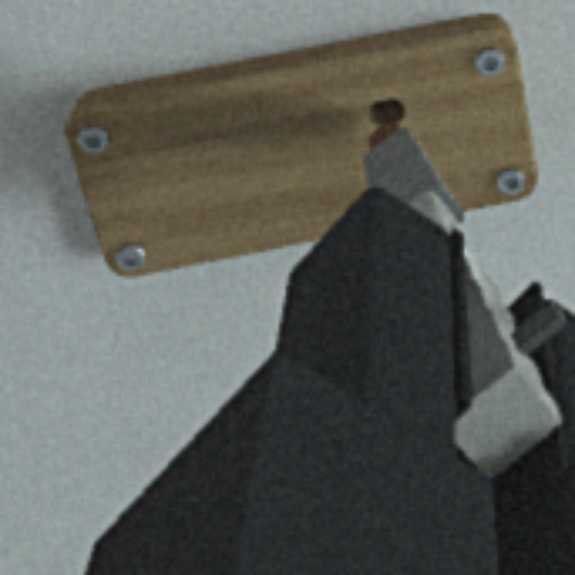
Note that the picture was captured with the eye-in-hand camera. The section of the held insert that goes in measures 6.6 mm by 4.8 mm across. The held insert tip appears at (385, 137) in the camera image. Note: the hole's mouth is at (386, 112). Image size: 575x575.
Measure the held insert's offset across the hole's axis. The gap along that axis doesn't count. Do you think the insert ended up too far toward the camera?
No
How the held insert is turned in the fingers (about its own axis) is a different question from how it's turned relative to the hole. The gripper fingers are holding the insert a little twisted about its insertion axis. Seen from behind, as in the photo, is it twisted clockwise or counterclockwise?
Clockwise
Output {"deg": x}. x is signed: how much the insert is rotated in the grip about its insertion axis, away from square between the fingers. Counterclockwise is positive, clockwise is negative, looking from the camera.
{"deg": -17}
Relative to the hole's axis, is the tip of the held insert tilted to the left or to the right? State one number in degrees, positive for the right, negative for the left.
-7
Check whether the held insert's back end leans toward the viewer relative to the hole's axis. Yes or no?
Yes
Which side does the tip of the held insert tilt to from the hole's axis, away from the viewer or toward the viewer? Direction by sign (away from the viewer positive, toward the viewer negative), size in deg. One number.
6
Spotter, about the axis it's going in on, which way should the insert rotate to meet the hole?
Clockwise
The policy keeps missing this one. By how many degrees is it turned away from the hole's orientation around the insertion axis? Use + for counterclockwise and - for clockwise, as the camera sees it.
24°
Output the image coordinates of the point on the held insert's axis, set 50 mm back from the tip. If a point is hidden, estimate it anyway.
(444, 282)
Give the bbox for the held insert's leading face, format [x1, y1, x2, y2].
[367, 121, 402, 153]
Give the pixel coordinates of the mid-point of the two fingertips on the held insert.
(453, 302)
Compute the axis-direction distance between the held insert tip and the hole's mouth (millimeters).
6.4 mm
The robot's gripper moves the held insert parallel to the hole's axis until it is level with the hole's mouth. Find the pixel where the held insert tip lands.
(383, 120)
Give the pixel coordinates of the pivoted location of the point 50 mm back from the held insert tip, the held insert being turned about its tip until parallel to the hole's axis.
(399, 323)
